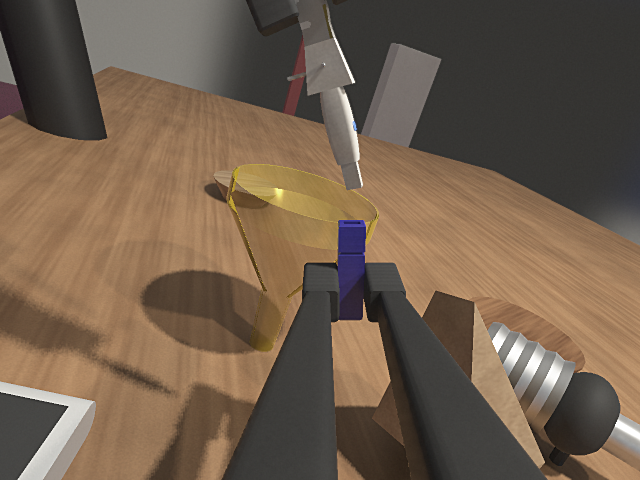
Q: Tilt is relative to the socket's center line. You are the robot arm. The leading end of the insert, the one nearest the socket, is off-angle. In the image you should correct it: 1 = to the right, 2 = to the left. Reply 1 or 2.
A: 2
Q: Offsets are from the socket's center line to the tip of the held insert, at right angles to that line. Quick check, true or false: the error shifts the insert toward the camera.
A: True
